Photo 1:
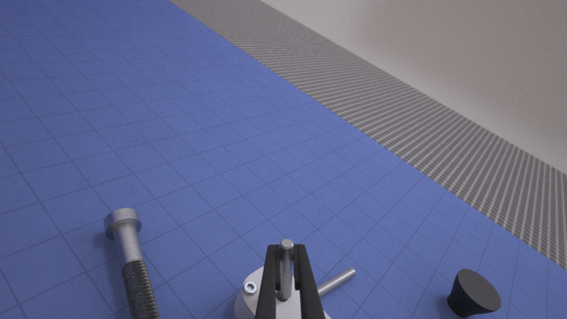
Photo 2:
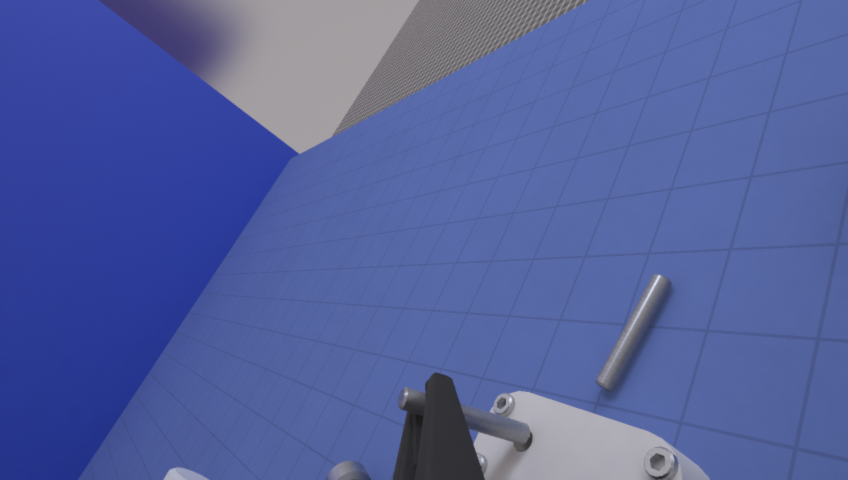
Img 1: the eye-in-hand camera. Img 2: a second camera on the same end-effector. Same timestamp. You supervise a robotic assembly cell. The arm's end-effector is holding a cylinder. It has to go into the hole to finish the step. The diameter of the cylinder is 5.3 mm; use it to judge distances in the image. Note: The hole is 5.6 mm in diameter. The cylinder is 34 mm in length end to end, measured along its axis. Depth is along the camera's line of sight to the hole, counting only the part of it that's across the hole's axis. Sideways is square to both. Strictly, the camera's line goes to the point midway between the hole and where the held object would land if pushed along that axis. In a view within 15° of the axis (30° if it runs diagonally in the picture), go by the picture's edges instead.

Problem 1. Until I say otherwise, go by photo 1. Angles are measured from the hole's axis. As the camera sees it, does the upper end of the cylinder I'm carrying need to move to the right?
Yes

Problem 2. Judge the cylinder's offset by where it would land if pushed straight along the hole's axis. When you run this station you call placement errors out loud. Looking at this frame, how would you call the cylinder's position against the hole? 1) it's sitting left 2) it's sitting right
2

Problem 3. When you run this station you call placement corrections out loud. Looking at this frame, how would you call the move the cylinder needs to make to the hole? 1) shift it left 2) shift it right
1

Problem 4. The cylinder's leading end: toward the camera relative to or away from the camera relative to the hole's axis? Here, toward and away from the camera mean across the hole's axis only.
Away

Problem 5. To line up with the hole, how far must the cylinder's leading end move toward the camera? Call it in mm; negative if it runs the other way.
+1
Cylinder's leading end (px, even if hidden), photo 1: x=285, y=294
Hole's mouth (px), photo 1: x=281, y=295
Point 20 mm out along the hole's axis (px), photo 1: x=297, y=269
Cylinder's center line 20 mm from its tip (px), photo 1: x=286, y=265
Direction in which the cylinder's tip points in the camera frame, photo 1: [-0.01, 0.83, 0.56]
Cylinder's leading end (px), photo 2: x=525, y=434
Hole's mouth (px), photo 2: x=523, y=440
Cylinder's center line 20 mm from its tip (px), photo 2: x=454, y=413
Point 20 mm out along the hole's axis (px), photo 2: x=468, y=406
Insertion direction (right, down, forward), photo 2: [0.71, 0.55, 0.43]
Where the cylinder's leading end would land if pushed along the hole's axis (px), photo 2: x=527, y=435
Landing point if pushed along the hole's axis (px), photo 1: x=285, y=295

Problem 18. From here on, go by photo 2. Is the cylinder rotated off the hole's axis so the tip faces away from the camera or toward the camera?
Toward

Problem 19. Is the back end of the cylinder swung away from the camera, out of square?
Yes
